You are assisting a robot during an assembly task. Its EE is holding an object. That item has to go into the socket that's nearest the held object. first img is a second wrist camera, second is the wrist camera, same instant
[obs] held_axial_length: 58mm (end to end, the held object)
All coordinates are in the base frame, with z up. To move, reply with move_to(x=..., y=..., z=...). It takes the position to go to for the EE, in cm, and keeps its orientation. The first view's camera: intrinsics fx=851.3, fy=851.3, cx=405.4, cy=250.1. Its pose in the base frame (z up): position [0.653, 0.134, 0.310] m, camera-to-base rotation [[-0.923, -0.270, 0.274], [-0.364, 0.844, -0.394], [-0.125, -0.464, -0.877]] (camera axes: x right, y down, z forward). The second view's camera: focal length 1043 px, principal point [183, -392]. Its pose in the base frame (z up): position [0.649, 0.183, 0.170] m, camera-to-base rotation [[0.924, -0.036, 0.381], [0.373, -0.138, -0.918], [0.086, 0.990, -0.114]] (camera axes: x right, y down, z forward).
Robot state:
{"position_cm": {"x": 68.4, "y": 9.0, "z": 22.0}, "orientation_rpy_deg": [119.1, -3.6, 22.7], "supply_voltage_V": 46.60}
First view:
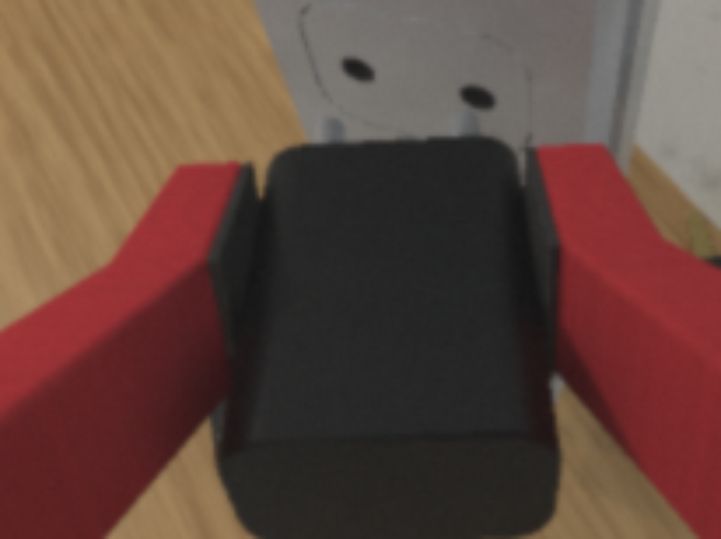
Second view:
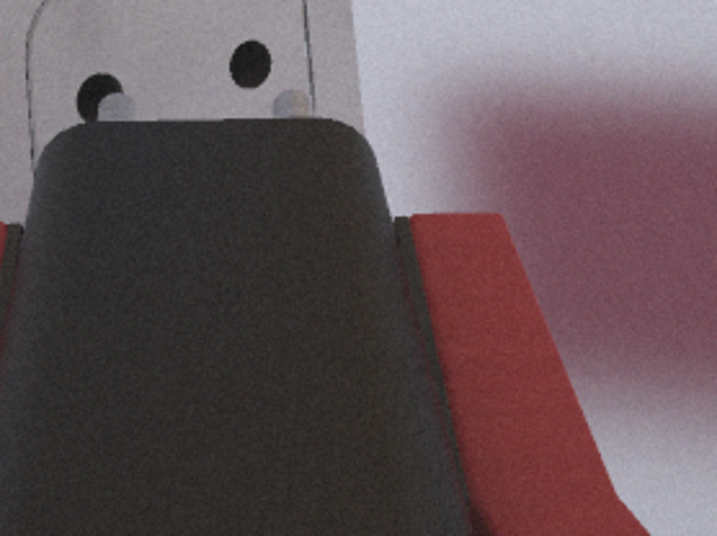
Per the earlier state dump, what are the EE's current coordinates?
{"x": 68.4, "y": 9.0, "z": 22.0}
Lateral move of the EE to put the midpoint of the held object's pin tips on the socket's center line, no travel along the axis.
move_to(x=68.4, y=9.0, z=21.9)
